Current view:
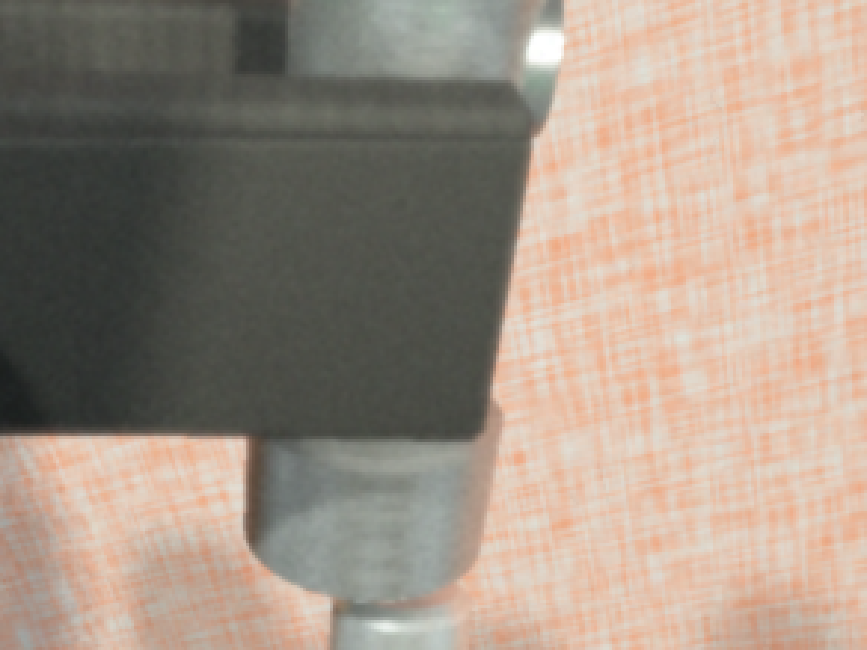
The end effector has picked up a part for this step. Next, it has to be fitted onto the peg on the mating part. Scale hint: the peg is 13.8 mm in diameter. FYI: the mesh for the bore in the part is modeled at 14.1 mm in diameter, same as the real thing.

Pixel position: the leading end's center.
(361, 534)

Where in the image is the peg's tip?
(403, 584)

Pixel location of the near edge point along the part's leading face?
(353, 602)

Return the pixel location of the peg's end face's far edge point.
(404, 560)

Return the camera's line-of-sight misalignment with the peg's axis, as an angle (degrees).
64 degrees

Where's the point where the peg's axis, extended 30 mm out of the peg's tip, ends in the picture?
(435, 257)

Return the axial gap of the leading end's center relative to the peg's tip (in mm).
5.1 mm

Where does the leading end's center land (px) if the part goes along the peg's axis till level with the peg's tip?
(358, 582)

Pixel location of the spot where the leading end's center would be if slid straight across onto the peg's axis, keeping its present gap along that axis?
(408, 535)

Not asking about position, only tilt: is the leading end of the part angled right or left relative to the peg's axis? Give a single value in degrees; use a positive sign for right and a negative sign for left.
-1

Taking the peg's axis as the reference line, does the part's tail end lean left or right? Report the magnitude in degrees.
Right, 1 degree

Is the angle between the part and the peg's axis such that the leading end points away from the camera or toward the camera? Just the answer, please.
Away

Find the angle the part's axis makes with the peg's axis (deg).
8 degrees
